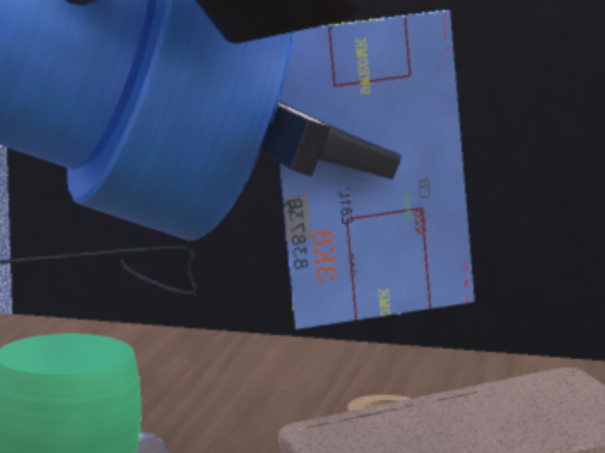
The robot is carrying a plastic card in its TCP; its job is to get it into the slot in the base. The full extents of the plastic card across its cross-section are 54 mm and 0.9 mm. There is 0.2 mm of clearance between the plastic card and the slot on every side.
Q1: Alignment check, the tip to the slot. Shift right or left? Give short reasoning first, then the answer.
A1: Tip at [385, 315], slot at [389, 410]
Gap along the axis ≈ 28.4 mm
Pushed straight in, it lands at [397, 408]
Its miss has a component of 8.9 px right
Scale that way ≈ 3.48 px/mm
Offset = 8.9 / 3.48 = 2.6 mm
Answer: left
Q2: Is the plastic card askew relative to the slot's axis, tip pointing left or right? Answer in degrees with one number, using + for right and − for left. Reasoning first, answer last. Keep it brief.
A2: Tip at [385, 315]
50 mm back along its center line: [370, 145]
If it were straight, that would be at [363, 147]
The difference has a component of 6.9 px right
At about 3.55 px/mm, that's 6.9 / 3.55 = 1.9 mm
Its tail end leans asin(1.9 / 50) = 2° that way, so its tip points left
Answer: -2
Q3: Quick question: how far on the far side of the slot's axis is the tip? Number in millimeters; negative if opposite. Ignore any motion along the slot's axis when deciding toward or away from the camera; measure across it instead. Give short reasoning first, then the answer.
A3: Tip at [385, 315], slot at [389, 410]
Gap along the axis ≈ 28.4 mm
Pushed straight in, it lands at [397, 408]
Its miss has a component of 1.1 px away from the camera
Scale that way ≈ 1.26 px/mm
Offset = 1.1 / 1.26 = 0.9 mm
Answer: 0.9
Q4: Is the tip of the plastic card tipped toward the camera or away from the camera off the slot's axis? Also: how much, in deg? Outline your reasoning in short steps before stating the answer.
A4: If it were straight, the plastic card would be seen about 72° from end-on
It's seen about 73° from end-on
Its tail end leans 73 - 72 = 1° away from the camera, so its tip points toward the camera
Answer: toward, 1°
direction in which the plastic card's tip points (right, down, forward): [0.11, 0.99, 0.11]
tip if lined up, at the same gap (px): [376, 317]
